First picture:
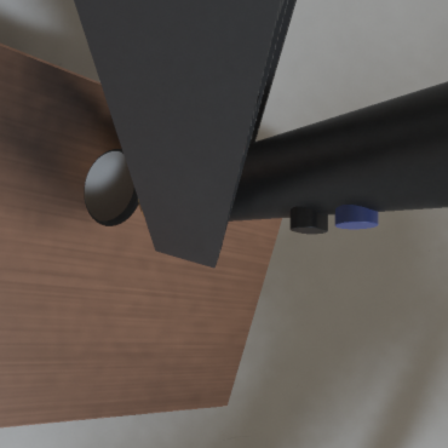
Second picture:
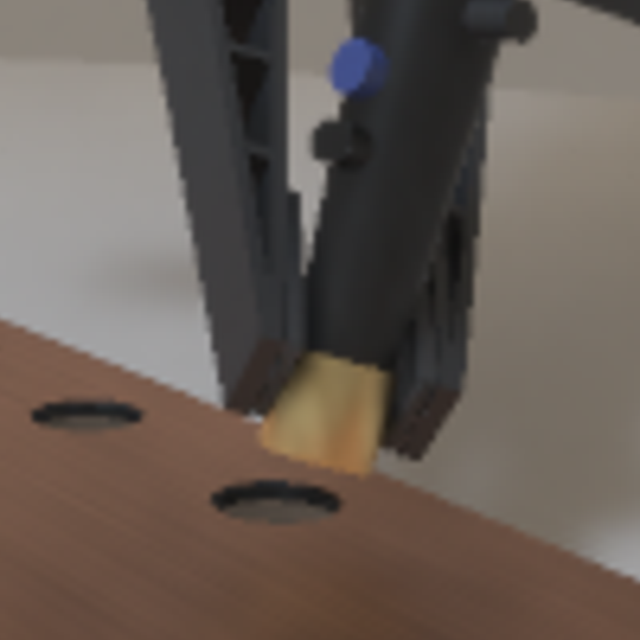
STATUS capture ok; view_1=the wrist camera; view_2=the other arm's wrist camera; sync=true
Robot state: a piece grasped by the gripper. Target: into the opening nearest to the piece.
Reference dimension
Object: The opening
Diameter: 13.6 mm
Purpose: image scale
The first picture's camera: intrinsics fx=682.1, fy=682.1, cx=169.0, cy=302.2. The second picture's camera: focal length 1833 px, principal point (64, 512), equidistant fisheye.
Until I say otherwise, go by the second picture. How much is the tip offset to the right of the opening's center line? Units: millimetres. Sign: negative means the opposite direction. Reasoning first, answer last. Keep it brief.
Tip at (314, 460), opening at (276, 501)
Gap along the axis ≈ 6.3 mm
Pushed straight in, it lands at (312, 516)
Its miss has a component of 36.5 px to the right
Scale that way ≈ 9.22 px/mm
Offset = 36.5 / 9.22 = 4.0 mm
=> 4.0

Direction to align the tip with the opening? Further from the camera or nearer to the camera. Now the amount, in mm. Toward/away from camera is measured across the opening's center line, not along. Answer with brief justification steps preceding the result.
The second picture: tip at (314, 460), opening at (276, 501)
The first picture: tip at (161, 199), opening at (115, 188)
Let g be the gap along the axis, d the offset away from the second picture's camera, and s the offset to the right in the second picture
s ≈ 4.0 mm
In the second picture it looks 4.5 mm out along the axis: 0.95 g + 0.32 d = 4.5
In the first picture it looks 8.8 mm out along the axis: 0.67 g - 0.61 d + 0.43 s = 8.8
Solving: g = 6.3 mm, d = -4.7 mm
=> further, 4.7 mm

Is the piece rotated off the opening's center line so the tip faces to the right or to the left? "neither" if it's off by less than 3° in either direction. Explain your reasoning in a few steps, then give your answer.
Tip at (314, 460)
30 mm back along its center line: (388, 187)
If it were straight, that would be at (322, 179)
The difference has a component of 67.7 px to the right
At about 9.62 px/mm, that's 67.7 / 9.62 = 7.0 mm
Its tail end leans asin(7.0 / 30) = 13° that way, so its tip points to the left
=> left

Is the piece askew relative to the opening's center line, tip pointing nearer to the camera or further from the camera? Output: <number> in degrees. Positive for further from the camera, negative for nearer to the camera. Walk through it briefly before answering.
If it were straight, the piece would be seen about 73° from end-on
It's seen about 87° from end-on
Its tail end leans 87 - 73 = 14° further from the camera, so its tip points nearer to the camera
=> -14

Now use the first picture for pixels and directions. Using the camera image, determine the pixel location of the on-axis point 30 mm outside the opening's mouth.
(236, 224)

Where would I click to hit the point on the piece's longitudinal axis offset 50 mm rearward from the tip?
(419, 151)

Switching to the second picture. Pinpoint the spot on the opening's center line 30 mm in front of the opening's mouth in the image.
(283, 230)

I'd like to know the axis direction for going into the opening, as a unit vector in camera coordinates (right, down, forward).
[0.01, 0.95, 0.32]

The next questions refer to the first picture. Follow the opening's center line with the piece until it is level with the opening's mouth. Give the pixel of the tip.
(138, 192)
